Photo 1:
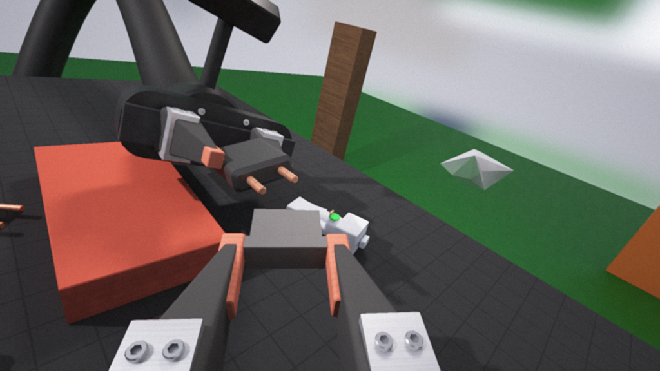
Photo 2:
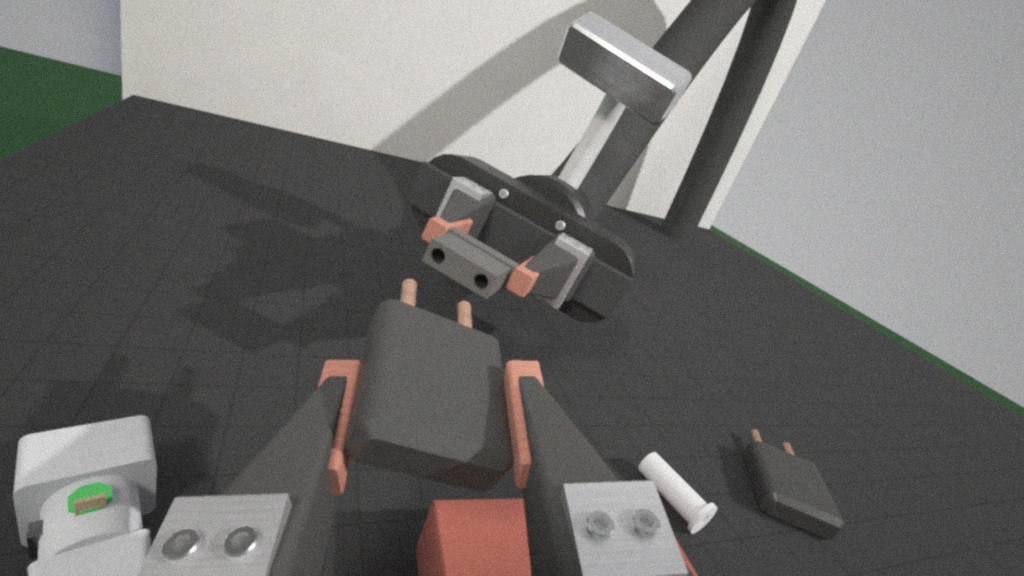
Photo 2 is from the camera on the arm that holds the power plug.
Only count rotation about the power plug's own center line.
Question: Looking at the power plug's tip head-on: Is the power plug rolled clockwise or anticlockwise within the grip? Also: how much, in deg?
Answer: anticlockwise, 25°
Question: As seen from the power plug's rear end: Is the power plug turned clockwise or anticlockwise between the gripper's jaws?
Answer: clockwise
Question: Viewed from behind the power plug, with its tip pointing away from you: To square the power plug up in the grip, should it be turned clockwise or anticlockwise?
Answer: anticlockwise
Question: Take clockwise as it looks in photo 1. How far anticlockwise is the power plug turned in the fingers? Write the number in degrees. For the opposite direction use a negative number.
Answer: 25
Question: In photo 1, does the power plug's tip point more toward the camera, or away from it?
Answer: toward
